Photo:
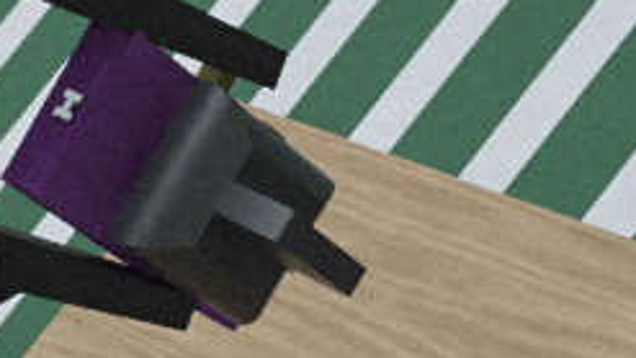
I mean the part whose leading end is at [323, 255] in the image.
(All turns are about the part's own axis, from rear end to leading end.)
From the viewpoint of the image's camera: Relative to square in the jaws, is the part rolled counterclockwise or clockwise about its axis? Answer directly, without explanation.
Clockwise
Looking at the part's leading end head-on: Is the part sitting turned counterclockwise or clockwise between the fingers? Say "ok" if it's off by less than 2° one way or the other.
Clockwise
